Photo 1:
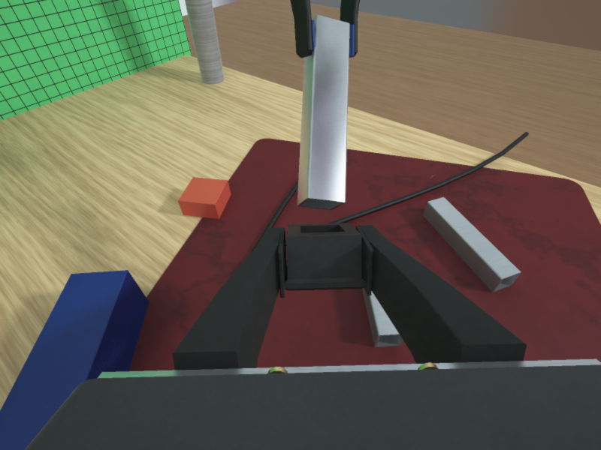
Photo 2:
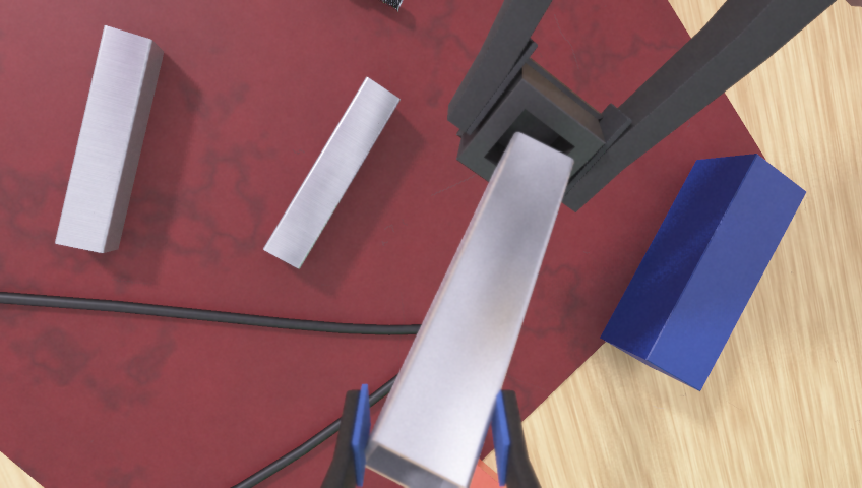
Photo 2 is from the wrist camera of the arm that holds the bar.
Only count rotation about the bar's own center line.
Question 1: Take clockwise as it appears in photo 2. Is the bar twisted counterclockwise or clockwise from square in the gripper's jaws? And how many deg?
16° clockwise

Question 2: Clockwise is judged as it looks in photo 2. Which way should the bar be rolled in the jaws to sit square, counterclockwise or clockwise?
Counterclockwise

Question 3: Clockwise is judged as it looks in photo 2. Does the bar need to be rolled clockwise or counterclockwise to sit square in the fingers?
Counterclockwise
